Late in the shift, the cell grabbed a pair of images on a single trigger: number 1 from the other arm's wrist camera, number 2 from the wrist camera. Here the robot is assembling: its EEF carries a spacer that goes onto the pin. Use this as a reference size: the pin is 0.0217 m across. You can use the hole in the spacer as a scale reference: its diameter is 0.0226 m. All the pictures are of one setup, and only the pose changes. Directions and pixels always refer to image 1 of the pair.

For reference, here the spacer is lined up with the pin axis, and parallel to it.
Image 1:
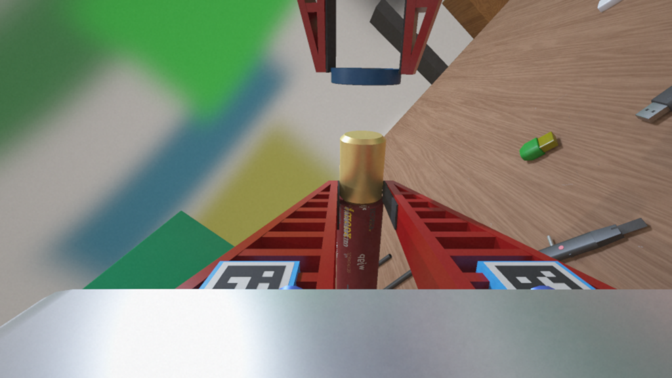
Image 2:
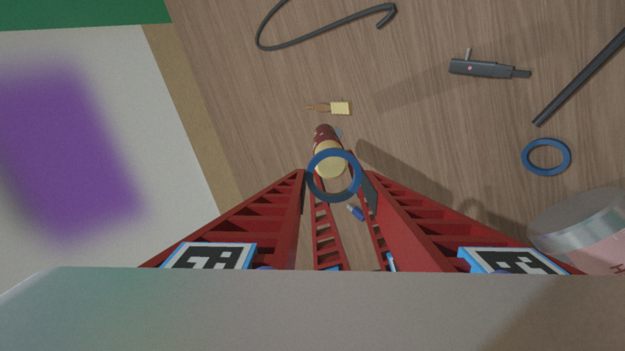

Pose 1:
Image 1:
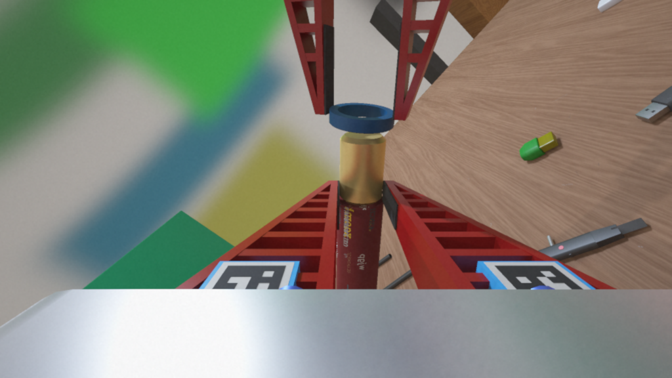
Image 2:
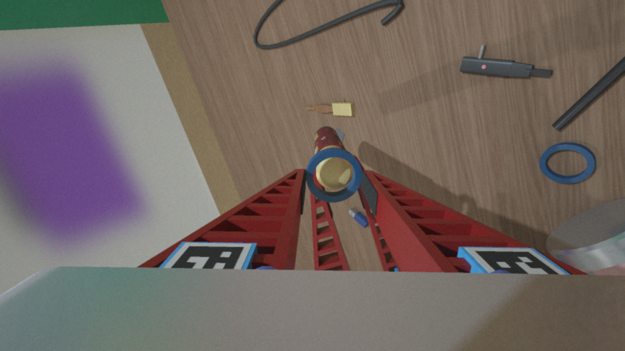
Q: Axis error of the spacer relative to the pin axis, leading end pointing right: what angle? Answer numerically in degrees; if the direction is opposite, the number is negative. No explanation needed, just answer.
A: -2.7
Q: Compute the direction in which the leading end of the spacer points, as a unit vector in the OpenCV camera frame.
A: [-0.05, 0.87, 0.50]

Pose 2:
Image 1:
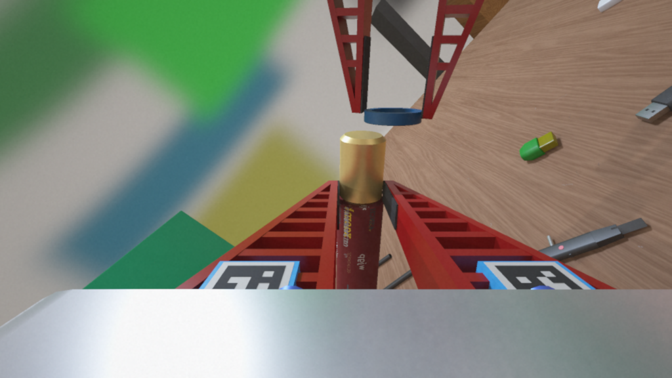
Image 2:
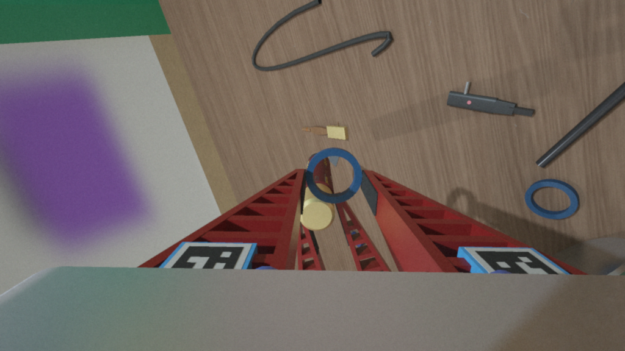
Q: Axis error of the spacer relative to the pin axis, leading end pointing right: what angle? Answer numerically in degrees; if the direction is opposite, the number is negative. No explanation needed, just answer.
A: 1.4
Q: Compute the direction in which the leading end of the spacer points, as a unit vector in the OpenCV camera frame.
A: [0.01, 0.93, 0.36]

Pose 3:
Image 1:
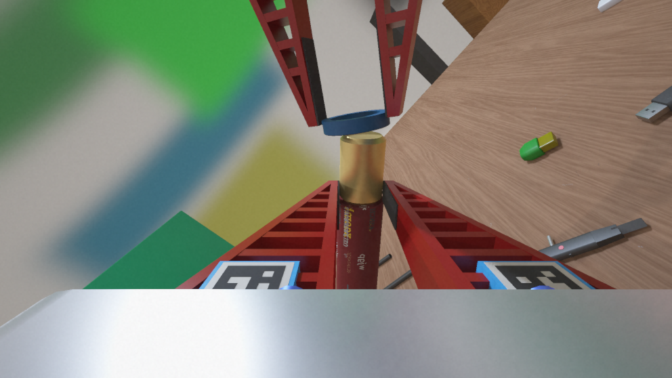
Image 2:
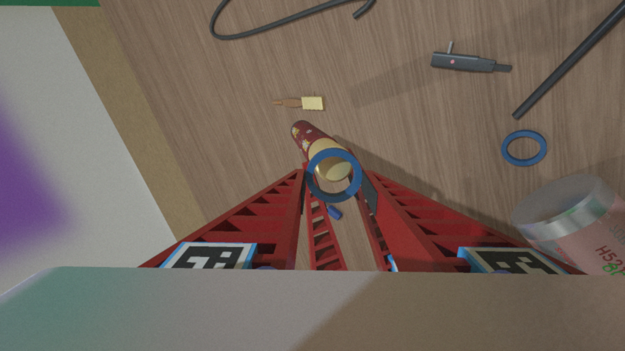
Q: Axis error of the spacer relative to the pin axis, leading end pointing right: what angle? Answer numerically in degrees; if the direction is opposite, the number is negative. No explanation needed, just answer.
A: 10.1
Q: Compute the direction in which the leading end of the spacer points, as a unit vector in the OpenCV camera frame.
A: [0.16, 0.93, 0.33]

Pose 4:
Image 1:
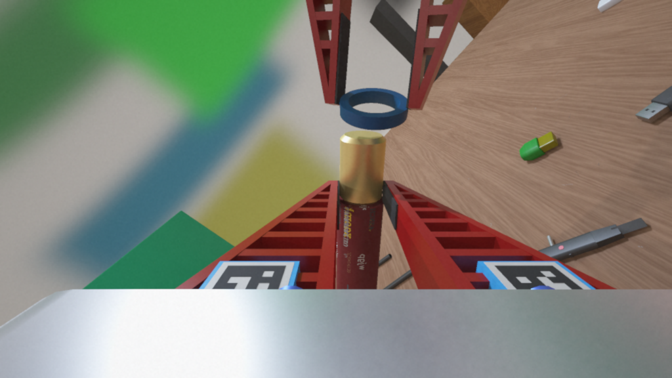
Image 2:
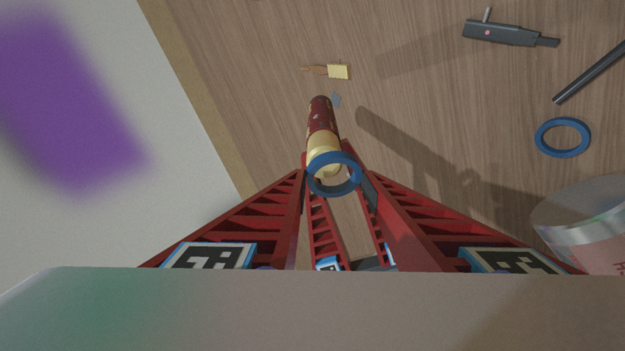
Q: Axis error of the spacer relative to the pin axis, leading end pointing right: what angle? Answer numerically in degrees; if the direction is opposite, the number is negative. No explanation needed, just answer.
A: -0.7
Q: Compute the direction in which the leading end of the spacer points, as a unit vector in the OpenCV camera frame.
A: [0.00, 0.75, 0.66]
